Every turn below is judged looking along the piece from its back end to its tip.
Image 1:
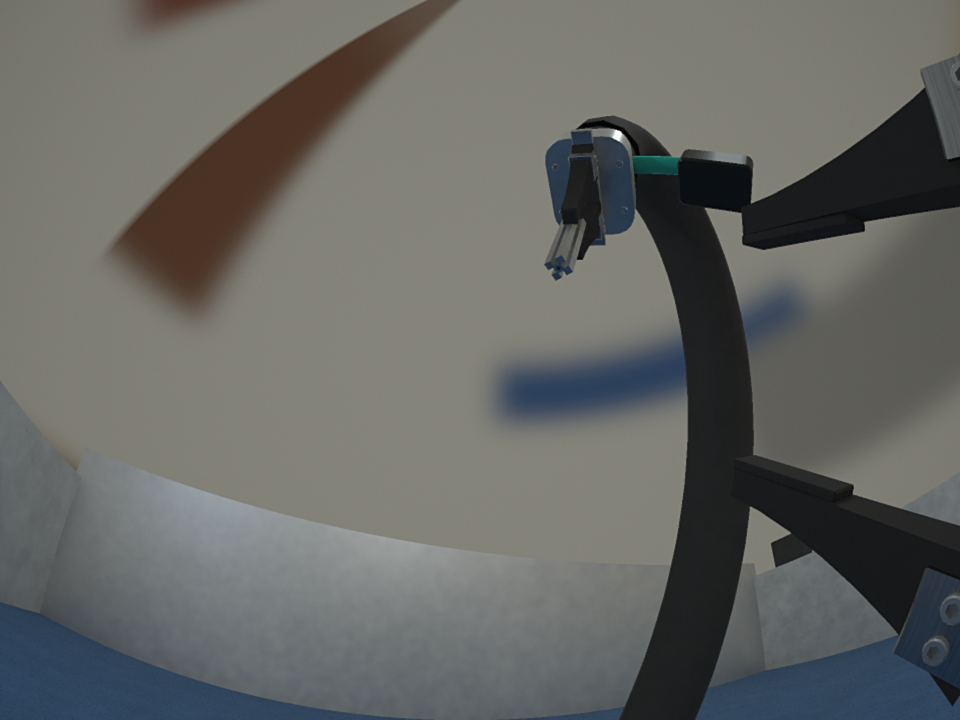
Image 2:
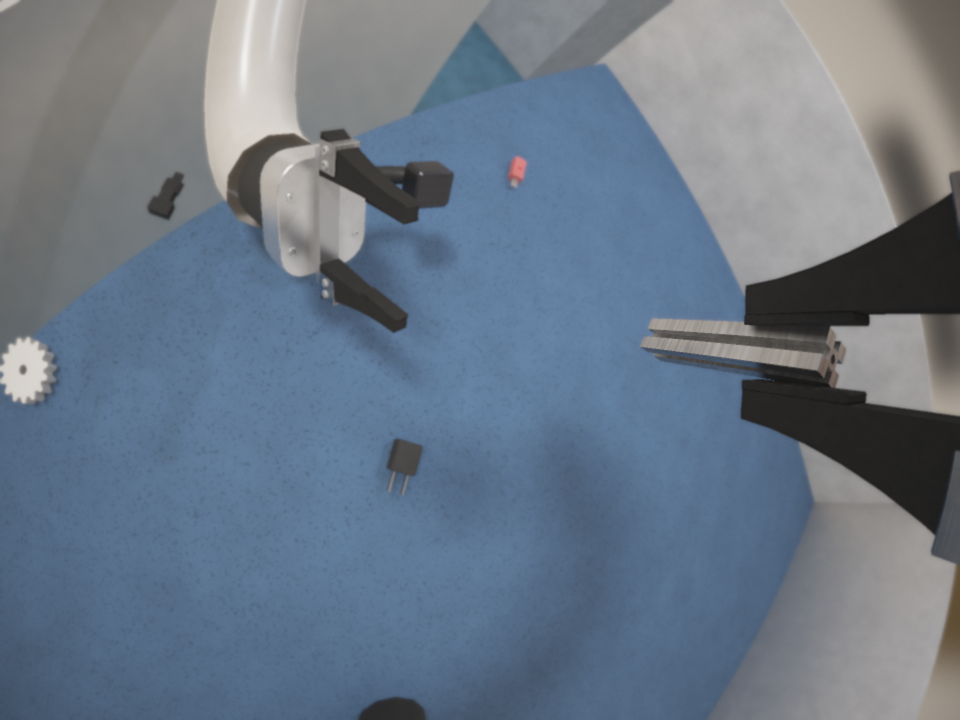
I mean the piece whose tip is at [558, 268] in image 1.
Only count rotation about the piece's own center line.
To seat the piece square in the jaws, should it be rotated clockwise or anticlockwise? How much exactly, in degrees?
Anticlockwise, 26°
